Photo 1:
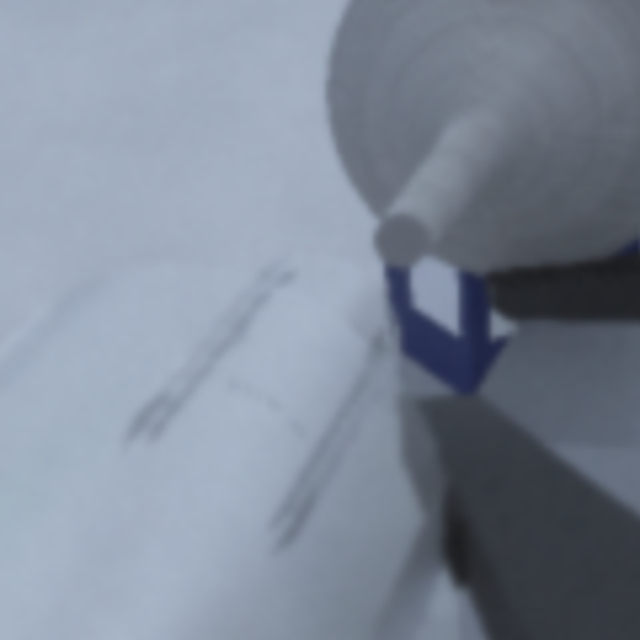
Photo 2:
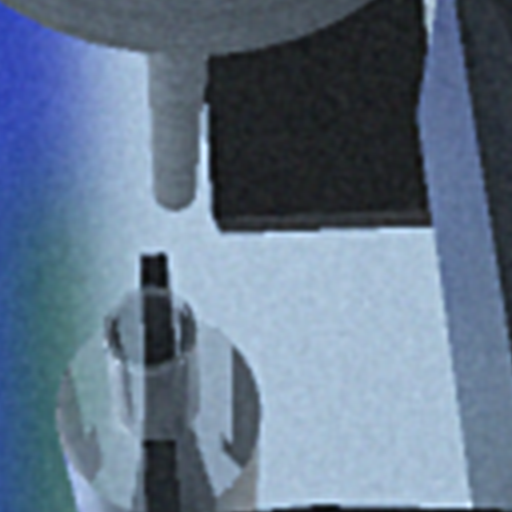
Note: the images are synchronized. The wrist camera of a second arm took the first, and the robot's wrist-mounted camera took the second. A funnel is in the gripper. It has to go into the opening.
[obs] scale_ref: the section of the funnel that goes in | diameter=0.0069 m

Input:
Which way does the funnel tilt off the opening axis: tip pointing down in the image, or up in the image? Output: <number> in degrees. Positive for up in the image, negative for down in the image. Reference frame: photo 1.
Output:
+2
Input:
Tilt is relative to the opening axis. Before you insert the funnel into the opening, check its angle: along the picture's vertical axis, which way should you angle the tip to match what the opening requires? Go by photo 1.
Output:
Down
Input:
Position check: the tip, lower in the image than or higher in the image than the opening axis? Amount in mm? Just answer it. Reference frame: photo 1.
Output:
lower, 5.0 mm
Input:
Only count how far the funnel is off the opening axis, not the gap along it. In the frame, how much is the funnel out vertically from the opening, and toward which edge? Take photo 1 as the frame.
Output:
5.0 mm, toward the bottom edge
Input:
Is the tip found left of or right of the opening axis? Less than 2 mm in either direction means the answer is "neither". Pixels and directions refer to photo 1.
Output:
neither
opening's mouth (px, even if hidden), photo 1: (315, 333)
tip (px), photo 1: (401, 241)
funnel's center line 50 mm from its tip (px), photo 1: (490, 123)
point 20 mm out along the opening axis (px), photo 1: (371, 253)
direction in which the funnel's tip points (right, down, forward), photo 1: [-0.38, 0.40, -0.84]
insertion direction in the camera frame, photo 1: [-0.38, 0.43, -0.82]
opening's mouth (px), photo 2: (149, 329)
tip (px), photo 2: (174, 191)
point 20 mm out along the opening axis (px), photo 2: (143, 267)
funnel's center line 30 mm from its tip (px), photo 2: (176, 58)
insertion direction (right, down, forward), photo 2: [0.08, 0.63, 0.77]
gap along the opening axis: 38.1 mm
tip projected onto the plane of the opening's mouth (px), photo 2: (183, 318)
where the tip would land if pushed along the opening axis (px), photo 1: (302, 389)
